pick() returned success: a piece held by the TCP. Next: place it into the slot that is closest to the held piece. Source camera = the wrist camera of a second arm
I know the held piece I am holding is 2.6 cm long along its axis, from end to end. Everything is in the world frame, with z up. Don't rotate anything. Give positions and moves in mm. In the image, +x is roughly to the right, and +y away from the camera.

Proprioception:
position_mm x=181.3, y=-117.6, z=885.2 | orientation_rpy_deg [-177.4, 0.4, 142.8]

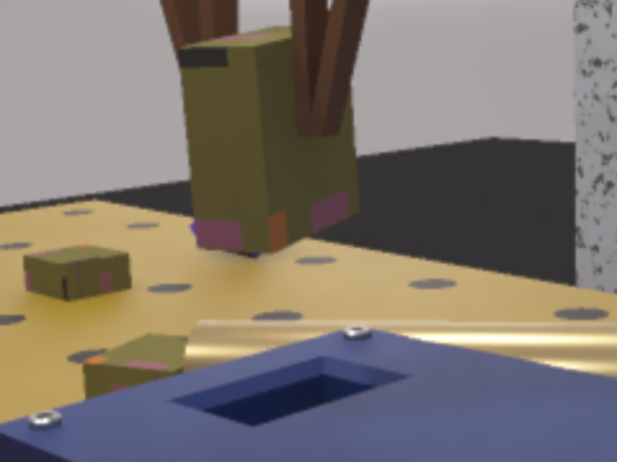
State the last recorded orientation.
[-177.4, 0.4, 142.8]
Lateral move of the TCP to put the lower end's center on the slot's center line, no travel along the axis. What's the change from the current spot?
x=0.4, y=1.1, z=0.0
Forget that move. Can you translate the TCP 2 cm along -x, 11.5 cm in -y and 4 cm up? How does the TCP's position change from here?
x=-20.0, y=-115.0, z=40.0
